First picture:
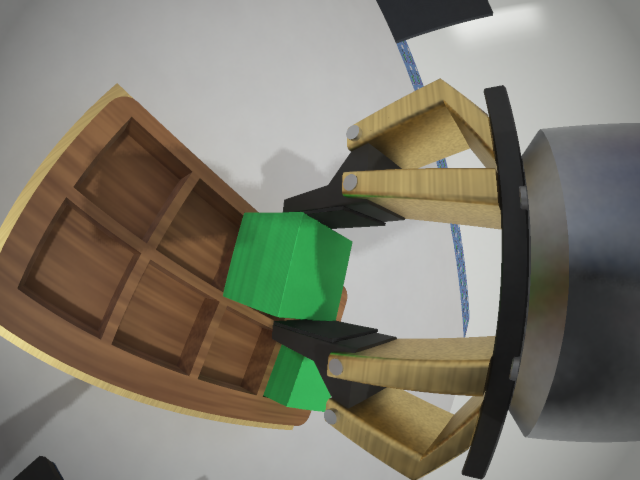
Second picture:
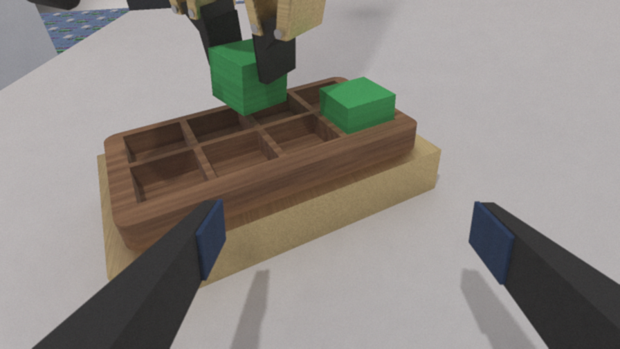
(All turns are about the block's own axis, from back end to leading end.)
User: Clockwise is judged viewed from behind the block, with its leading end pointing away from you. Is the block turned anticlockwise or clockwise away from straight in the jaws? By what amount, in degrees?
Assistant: 8° clockwise
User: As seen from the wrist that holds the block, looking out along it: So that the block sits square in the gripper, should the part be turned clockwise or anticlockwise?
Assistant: anticlockwise
